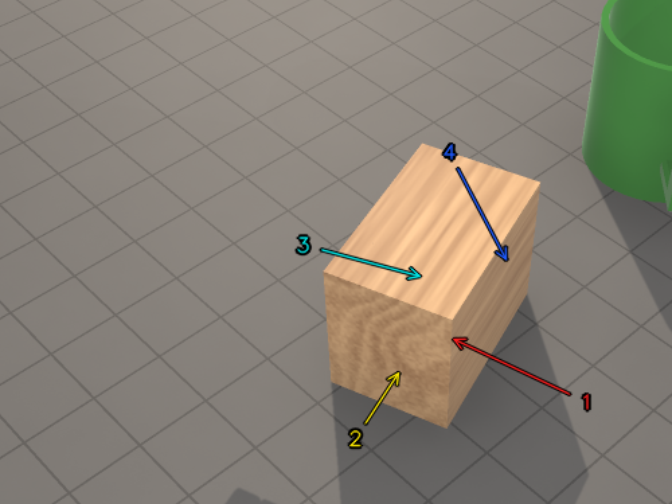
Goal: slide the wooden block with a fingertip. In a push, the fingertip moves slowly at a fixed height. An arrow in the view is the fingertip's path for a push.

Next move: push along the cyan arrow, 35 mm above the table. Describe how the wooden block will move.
It slides along with almost no turn.
